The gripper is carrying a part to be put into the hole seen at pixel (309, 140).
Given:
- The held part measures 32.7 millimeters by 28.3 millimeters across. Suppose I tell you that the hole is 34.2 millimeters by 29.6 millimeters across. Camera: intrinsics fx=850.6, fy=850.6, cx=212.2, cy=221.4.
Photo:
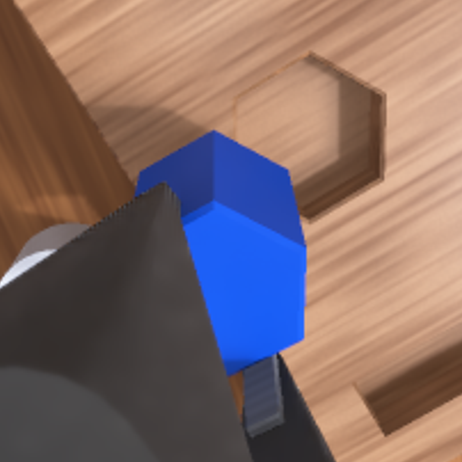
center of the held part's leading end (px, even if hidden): (214, 208)
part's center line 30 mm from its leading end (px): (214, 280)
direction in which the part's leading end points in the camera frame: [0.00, -0.41, 0.91]
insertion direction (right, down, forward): [-0.03, -0.25, 0.97]
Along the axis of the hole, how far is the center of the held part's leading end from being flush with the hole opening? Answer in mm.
Hard to tell when looking along the axis: about 0 to 15 mm. A side view would help.
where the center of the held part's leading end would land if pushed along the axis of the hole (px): (213, 195)
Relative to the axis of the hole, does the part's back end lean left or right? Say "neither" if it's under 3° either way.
neither
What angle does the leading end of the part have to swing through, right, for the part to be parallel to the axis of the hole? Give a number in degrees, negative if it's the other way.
-2
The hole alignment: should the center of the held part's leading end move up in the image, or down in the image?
up
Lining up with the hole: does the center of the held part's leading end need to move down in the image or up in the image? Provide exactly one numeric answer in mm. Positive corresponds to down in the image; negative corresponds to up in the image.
-11.6
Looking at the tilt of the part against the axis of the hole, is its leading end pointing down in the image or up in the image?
up
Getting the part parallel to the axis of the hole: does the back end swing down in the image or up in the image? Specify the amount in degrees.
up, 9°
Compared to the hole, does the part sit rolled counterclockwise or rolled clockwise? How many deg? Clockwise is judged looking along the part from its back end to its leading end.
clockwise, 1°
